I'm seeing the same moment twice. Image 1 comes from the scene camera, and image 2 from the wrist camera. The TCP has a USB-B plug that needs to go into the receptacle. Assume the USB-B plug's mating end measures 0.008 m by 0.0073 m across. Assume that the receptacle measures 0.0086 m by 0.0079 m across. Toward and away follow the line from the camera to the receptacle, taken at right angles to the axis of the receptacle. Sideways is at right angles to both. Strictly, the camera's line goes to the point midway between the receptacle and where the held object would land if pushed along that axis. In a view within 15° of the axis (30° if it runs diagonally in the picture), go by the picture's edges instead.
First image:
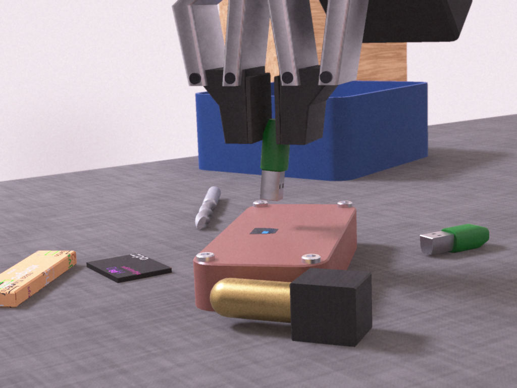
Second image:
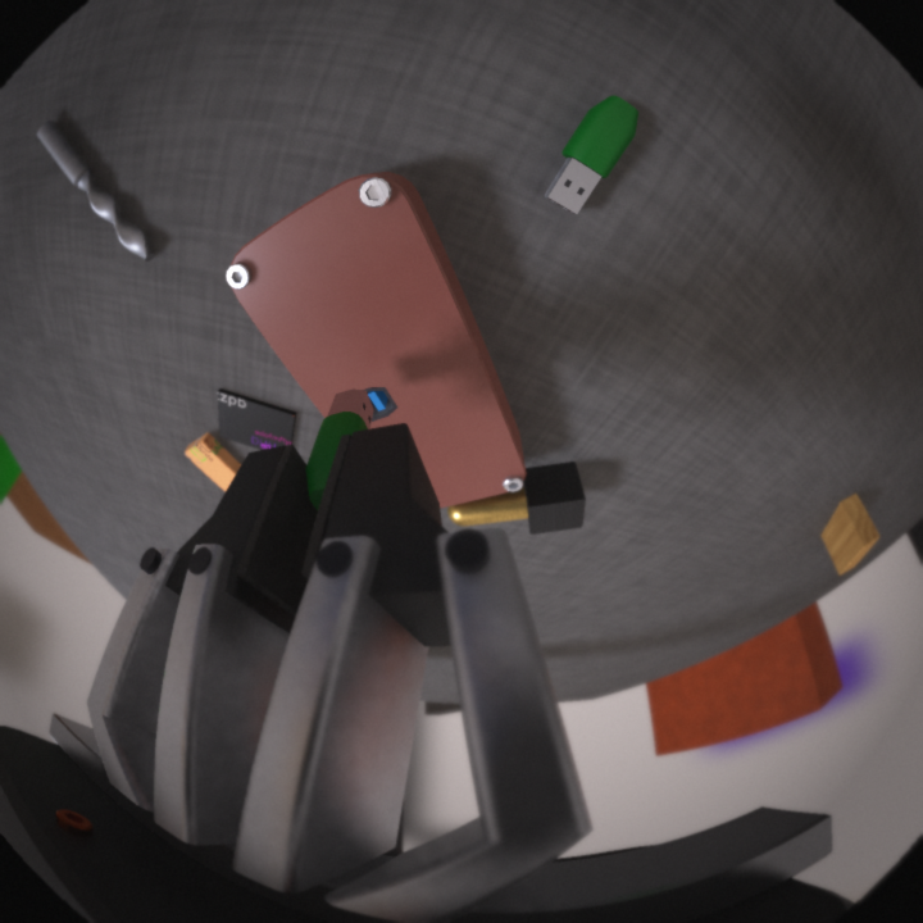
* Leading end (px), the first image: [271, 199]
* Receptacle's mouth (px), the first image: [264, 231]
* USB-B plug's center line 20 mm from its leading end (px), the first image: [275, 149]
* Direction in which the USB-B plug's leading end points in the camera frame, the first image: [-0.07, 0.98, 0.16]
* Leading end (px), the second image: [356, 403]
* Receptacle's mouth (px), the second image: [376, 403]
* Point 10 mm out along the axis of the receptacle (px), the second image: [369, 427]
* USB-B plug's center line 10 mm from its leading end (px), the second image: [349, 427]
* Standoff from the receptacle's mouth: 11.2 mm
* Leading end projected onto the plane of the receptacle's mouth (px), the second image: [365, 377]
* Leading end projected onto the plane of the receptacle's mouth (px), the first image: [272, 226]
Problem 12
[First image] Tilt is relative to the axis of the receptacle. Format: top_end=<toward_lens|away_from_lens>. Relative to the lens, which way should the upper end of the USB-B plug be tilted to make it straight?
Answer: top_end=toward_lens
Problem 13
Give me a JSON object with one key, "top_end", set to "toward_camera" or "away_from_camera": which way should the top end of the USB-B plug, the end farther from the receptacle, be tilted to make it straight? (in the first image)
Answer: {"top_end": "toward_camera"}
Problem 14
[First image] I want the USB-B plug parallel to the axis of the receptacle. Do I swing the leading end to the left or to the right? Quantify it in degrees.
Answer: Right, 6°
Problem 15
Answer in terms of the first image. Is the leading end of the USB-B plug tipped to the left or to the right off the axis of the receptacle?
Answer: Left
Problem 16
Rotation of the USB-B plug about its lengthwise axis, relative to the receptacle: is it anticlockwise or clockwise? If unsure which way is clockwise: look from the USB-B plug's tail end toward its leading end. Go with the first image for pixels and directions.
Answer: Clockwise
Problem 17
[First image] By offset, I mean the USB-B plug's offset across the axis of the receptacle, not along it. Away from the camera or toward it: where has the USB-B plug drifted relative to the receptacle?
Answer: Away from it
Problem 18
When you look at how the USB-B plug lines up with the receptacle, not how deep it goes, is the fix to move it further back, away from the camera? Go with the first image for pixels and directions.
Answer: No
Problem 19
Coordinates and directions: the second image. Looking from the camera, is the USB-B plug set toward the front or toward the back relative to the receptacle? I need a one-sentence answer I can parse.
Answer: It is set toward the front.
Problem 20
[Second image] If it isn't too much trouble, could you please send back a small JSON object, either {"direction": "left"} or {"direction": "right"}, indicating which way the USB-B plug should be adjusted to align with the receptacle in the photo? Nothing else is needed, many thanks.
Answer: {"direction": "right"}
